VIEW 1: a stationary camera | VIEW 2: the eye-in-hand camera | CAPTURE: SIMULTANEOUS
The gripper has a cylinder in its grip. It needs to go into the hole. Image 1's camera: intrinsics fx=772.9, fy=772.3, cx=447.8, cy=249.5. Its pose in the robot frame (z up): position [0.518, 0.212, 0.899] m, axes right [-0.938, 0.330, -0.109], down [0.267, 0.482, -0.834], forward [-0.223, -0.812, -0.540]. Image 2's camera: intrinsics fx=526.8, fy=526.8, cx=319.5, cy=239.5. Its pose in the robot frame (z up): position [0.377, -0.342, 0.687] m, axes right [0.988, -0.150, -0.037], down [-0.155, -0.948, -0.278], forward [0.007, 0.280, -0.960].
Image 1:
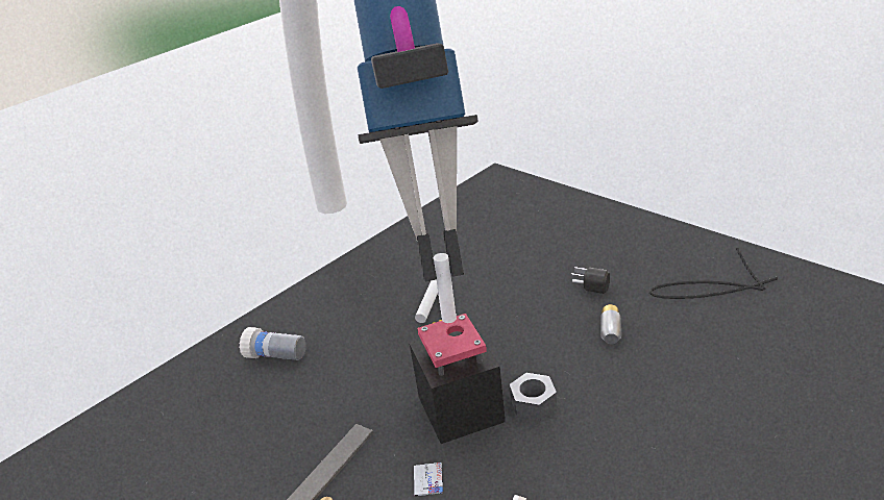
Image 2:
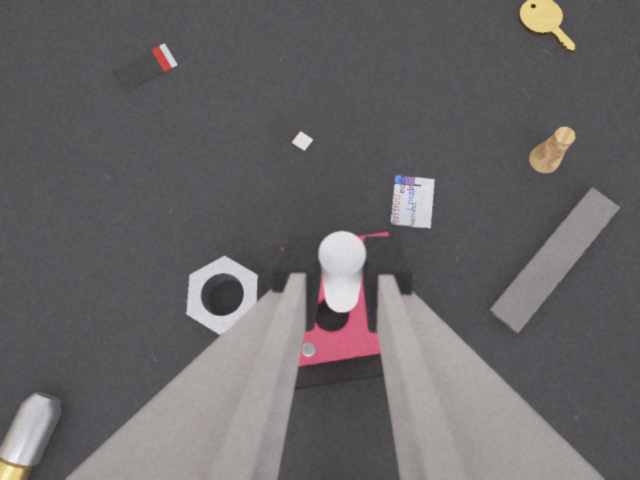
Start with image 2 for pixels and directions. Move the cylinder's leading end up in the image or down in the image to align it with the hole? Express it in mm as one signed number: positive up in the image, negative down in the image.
-4.2

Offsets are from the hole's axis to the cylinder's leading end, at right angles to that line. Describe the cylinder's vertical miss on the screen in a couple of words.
Too far up
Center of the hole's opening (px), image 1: (455, 330)
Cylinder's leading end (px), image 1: (449, 318)
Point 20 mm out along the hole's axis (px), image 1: (452, 312)
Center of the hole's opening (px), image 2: (331, 313)
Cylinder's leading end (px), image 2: (341, 295)
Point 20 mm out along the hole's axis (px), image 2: (330, 305)
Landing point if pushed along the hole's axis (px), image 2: (341, 303)
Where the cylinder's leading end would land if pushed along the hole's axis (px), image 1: (451, 334)
